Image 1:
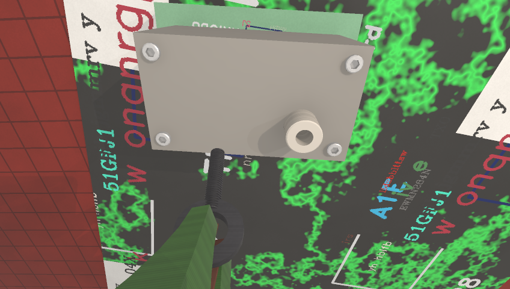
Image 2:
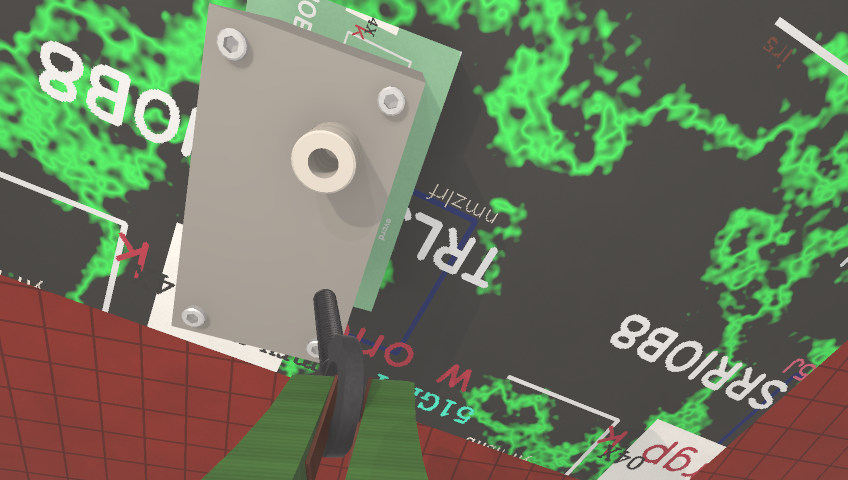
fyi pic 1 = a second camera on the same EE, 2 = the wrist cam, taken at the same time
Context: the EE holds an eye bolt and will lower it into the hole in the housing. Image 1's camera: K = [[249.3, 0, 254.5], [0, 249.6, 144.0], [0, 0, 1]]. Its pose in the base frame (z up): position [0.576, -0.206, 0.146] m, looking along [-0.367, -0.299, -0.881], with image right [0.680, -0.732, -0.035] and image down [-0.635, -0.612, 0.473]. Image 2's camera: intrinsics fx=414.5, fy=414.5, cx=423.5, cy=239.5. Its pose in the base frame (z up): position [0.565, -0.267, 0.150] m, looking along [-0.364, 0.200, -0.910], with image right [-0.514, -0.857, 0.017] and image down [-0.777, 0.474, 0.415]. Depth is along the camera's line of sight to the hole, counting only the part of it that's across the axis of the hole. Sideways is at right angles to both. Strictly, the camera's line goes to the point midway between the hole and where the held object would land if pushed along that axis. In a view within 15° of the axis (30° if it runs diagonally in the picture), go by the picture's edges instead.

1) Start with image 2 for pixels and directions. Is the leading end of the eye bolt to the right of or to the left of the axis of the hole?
right
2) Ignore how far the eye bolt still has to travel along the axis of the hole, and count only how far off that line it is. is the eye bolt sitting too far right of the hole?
yes
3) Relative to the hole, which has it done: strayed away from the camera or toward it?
away
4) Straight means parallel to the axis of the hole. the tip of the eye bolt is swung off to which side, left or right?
left
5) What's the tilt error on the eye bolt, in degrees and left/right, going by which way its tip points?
14° left
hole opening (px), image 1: (304, 137)
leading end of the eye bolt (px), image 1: (217, 152)
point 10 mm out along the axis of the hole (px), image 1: (309, 152)
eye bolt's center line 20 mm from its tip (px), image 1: (212, 202)
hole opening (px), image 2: (323, 163)
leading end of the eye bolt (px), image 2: (324, 298)
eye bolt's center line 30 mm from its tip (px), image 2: (339, 398)
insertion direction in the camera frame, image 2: [-0.02, -0.41, 0.91]
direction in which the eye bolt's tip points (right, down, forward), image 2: [-0.29, -0.41, 0.87]
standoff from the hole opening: 0.8 mm
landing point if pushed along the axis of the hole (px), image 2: (325, 296)
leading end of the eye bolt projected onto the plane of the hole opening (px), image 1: (218, 151)
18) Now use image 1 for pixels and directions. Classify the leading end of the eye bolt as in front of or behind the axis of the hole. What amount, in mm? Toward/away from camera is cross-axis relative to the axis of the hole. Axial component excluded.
behind, 6.4 mm
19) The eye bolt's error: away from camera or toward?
Away from the camera.
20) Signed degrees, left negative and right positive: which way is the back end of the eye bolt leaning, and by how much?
+4°
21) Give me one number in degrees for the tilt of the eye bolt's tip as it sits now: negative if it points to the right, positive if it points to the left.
+4°
